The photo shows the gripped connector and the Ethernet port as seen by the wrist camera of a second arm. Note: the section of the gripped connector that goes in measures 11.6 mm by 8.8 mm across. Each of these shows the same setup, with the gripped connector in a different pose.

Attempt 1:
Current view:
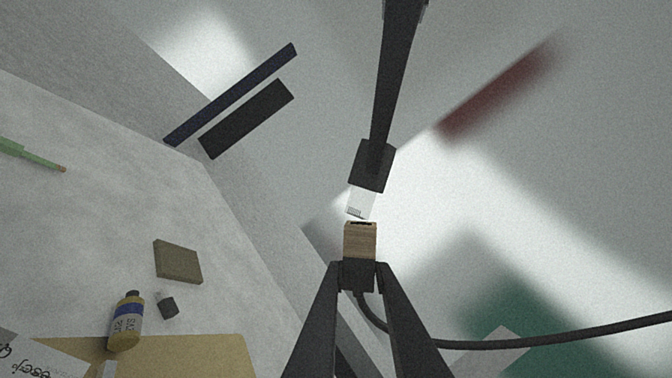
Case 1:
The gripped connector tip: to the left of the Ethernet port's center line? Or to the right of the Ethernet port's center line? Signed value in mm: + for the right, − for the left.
-2.7
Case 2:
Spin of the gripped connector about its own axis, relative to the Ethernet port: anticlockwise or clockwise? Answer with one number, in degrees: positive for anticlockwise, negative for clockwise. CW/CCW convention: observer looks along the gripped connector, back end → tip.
-29.6
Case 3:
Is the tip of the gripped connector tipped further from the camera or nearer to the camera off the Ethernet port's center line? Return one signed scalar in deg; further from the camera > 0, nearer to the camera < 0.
-1.5
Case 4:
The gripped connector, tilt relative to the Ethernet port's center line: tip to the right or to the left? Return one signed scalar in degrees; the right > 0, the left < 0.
-15.0
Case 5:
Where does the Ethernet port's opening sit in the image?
x=361, y=223
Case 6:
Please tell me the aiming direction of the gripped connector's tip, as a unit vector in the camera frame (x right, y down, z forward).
[-0.30, 0.95, 0.06]

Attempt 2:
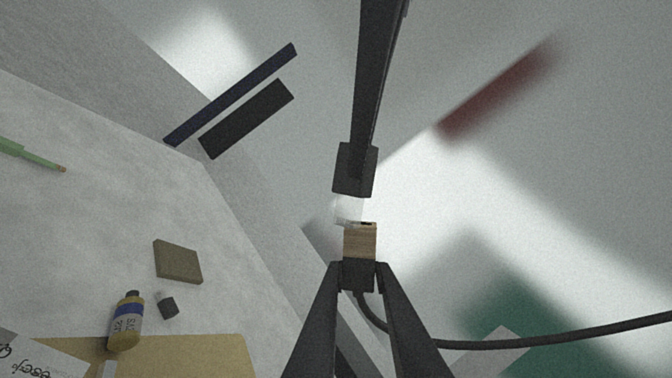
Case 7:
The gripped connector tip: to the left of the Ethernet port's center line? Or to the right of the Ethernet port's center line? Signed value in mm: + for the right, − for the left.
-7.5
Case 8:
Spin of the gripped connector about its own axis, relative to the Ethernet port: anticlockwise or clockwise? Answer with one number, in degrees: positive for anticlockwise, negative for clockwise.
-27.3
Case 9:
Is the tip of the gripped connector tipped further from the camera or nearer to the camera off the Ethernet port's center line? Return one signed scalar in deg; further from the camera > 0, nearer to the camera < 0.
-0.6
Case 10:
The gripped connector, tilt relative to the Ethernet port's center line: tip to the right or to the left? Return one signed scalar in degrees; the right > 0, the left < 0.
-6.7
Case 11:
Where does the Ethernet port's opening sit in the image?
x=361, y=223
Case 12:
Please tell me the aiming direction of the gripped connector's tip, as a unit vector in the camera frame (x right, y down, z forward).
[-0.16, 0.99, 0.06]

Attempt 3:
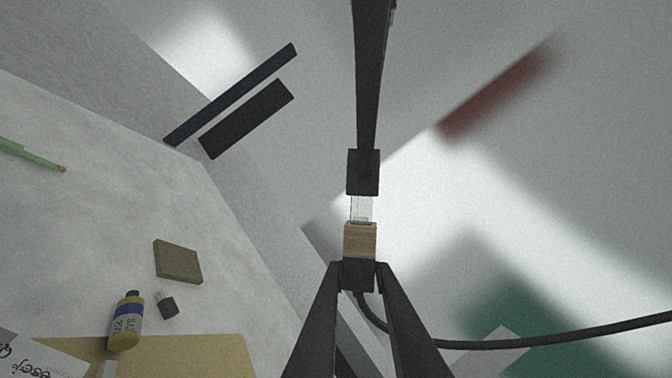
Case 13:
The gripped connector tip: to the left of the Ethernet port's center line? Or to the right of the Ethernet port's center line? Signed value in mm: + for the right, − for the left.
0.0
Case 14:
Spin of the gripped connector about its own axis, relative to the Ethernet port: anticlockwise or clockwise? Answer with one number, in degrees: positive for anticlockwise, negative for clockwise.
0.0
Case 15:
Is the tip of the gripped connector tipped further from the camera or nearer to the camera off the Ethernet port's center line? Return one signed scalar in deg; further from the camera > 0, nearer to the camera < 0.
0.0
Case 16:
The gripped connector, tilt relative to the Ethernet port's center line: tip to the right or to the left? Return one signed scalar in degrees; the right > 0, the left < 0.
0.0
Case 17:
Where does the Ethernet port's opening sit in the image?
x=361, y=223
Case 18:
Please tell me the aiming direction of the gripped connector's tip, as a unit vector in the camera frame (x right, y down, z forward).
[-0.04, 1.00, 0.06]
